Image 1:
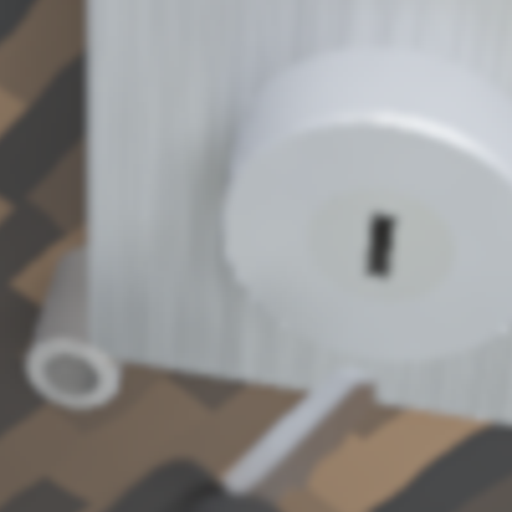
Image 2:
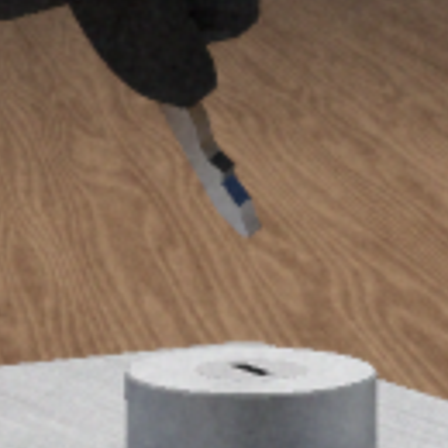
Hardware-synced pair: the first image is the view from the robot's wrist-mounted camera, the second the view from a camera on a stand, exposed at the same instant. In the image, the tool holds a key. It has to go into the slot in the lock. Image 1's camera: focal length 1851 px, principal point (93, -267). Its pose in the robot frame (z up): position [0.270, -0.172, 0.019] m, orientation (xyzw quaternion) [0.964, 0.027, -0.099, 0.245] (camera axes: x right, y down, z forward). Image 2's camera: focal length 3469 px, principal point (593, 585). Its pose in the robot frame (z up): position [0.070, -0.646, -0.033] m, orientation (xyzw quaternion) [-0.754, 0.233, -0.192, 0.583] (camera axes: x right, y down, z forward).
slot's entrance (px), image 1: (380, 245)
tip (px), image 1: (366, 385)
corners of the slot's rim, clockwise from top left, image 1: (371, 211), (396, 215), (389, 279), (364, 275)
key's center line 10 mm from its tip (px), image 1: (292, 458)
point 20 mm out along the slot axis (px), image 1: (363, 417)
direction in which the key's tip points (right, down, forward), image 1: [0.69, -0.37, 0.62]
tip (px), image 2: (250, 231)
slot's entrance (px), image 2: (251, 369)
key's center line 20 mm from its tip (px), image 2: (172, 89)
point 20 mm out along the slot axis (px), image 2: (250, 200)
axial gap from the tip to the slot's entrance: 16.5 mm
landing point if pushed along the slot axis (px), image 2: (251, 369)
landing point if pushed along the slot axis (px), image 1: (380, 246)

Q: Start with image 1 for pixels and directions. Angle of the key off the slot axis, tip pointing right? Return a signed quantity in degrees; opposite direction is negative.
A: +32

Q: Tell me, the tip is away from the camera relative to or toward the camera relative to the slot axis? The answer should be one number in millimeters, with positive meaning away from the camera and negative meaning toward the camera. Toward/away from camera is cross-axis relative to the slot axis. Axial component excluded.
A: +0.1
